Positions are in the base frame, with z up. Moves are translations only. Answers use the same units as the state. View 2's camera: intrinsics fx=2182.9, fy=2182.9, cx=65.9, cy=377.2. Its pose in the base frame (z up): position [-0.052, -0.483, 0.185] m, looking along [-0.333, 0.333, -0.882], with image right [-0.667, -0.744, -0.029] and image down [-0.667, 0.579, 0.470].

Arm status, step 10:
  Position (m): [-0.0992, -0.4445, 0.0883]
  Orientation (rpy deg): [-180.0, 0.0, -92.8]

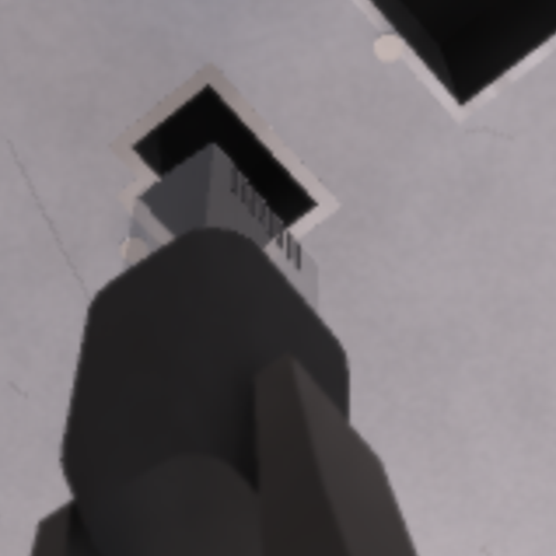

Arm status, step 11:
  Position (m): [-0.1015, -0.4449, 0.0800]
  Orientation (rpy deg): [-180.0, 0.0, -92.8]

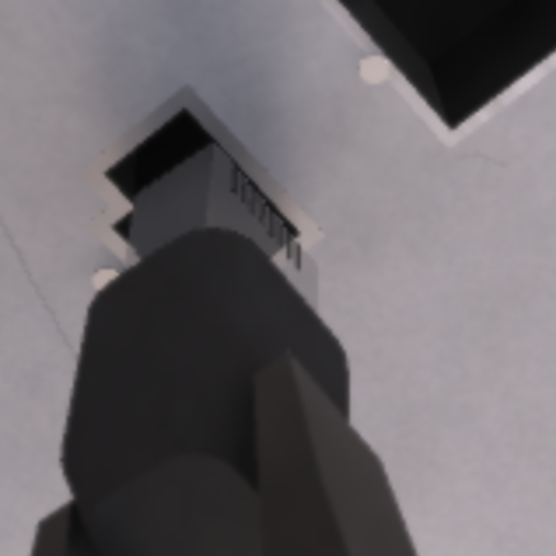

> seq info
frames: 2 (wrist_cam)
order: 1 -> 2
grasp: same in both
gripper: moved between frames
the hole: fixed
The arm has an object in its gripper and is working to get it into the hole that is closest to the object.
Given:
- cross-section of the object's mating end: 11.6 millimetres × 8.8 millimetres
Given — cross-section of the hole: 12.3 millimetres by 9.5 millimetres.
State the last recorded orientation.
[-180.0, 0.0, -92.8]
